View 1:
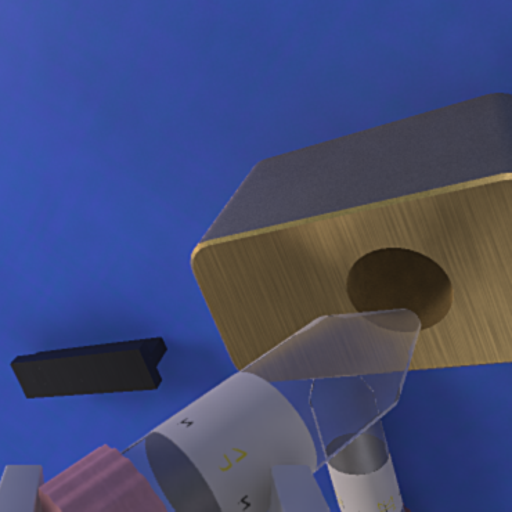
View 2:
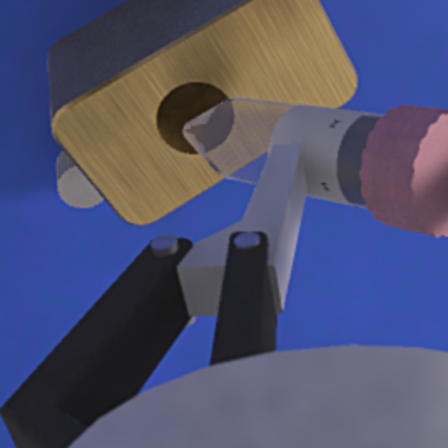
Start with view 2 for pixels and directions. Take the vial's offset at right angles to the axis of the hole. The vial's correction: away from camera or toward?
Away from the camera.
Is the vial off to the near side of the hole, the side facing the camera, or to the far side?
near
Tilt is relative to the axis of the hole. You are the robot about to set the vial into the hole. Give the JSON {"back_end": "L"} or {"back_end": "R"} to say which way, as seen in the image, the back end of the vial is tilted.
{"back_end": "R"}
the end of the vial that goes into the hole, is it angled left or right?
left
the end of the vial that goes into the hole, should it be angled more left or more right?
right
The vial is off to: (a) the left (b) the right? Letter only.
a
